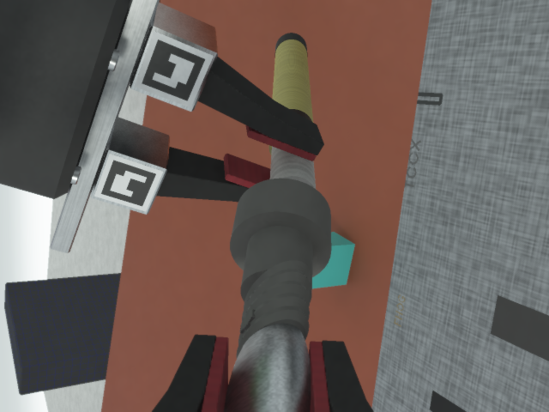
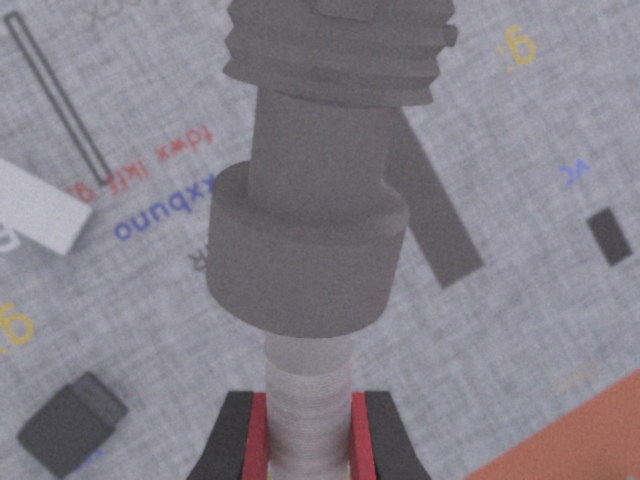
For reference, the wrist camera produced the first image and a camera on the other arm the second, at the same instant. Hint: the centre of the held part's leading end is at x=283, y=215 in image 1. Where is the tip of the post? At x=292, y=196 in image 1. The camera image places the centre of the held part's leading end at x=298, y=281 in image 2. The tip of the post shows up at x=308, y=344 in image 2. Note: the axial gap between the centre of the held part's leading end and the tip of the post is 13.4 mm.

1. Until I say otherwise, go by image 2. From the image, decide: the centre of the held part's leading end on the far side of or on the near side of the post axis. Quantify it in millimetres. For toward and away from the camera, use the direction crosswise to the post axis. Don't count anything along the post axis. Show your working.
Image 2: leading end at x=298, y=281, post at x=308, y=344
Image 1: leading end at x=283, y=215, post at x=292, y=196
Let g be the gap along the axis, d the offset away from image 2's camera, and s the offset to the right in image 2
s ≈ -1.4 mm
In image 2 it looks 8.1 mm out along the axis: 0.77 g + 0.64 d + 0.01 s = 8.1
In image 1 it looks -2.4 mm across the axis (right is positive): 0.89 d - 0.46 s = -2.4
Solving: g = 13.4 mm, d = -3.4 mm
Answer: 3.4 mm to the near side
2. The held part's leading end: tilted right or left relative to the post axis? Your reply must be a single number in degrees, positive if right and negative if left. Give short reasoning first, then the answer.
Leading end at x=298, y=281
30 mm back along its center line: x=334, y=47
If it were straight, that would be at x=295, y=45
The difference has a component of 39.5 px right
At about 9.42 px/mm, that's 39.5 / 9.42 = 4.2 mm
Its back end leans asin(4.2 / 30) = 8° that way, so its leading end points left
Answer: -8
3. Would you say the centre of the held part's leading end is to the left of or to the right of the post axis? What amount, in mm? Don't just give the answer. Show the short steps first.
Leading end at x=298, y=281, post at x=308, y=344
Gap along the axis ≈ 13.4 mm
Pushed straight on, it lands at x=298, y=360
Its miss has a component of 10.1 px left
Scale that way ≈ 6.96 px/mm
Offset = 10.1 / 6.96 = 1.5 mm
Answer: 1.5 mm left
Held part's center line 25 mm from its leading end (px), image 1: x=276, y=290
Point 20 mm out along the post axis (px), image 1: x=293, y=239
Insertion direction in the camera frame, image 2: [0.00, 0.86, 0.51]
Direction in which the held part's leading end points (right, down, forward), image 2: [-0.14, 0.86, 0.49]
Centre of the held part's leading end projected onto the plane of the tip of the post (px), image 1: x=283, y=188
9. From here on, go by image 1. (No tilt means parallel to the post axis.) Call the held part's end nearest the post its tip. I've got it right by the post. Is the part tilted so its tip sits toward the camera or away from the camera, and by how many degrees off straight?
Tip toward the camera, 7°
